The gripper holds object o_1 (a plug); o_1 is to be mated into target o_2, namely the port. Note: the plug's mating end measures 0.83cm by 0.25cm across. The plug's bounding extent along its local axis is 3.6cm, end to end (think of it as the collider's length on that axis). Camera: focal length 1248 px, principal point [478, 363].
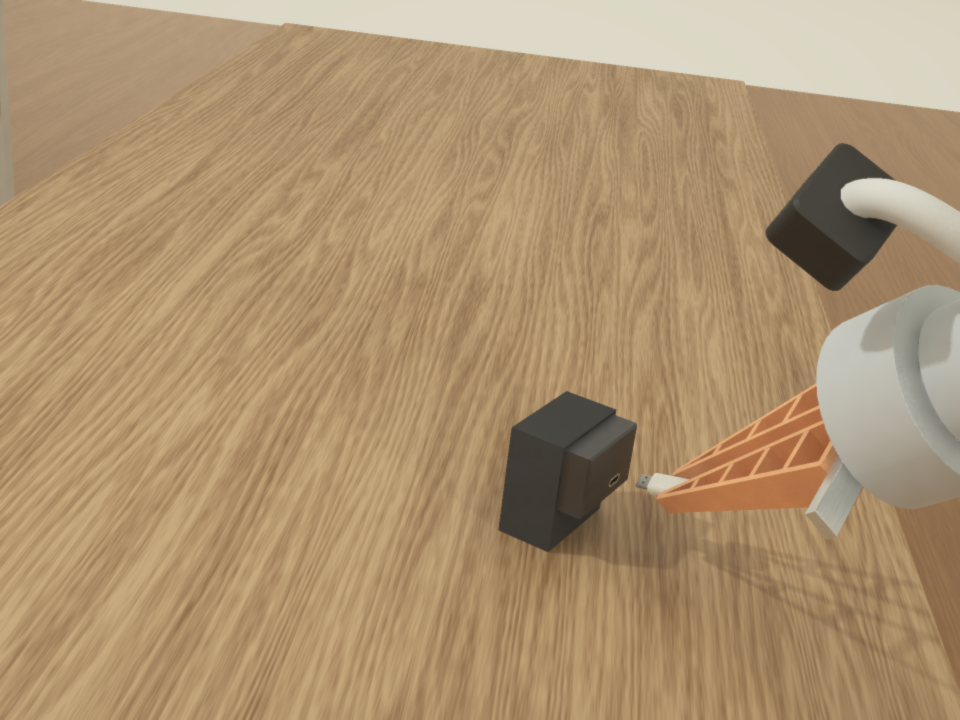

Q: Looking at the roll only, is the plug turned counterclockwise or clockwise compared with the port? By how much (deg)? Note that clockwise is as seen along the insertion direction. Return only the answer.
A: Counterclockwise, 19 degrees
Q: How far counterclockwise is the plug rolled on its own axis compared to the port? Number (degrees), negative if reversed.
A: 19
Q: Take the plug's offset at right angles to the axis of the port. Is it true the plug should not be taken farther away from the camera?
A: Yes
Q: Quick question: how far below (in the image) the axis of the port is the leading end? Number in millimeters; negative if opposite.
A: -4
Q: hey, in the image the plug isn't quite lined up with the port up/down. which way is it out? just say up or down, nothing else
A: up
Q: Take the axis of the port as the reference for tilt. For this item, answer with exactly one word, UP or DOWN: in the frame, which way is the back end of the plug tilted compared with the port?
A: UP
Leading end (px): [638, 480]
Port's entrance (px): [614, 480]
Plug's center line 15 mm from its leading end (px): [667, 486]
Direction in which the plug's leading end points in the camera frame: [-0.84, -0.13, 0.52]
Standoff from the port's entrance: 9 mm
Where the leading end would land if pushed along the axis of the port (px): [621, 473]
